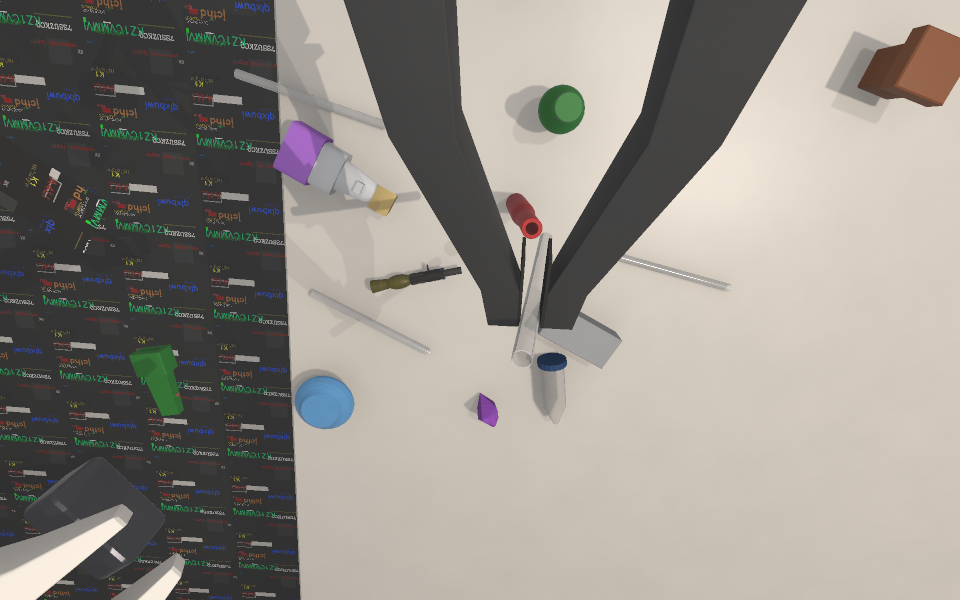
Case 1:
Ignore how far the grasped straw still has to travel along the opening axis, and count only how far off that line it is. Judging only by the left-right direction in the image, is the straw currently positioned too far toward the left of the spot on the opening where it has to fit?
No
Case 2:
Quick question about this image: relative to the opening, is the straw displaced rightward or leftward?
It's displaced rightward.
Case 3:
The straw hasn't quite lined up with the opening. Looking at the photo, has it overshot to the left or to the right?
It has overshot to the right.
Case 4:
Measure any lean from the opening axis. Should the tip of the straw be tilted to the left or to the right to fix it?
The tip should be tilted to the left.
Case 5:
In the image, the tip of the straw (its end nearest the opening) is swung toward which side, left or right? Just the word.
right
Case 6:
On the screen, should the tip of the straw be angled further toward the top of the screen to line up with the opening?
No
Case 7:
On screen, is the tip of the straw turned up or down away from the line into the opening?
up
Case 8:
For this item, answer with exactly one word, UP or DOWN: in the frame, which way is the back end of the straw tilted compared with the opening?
DOWN
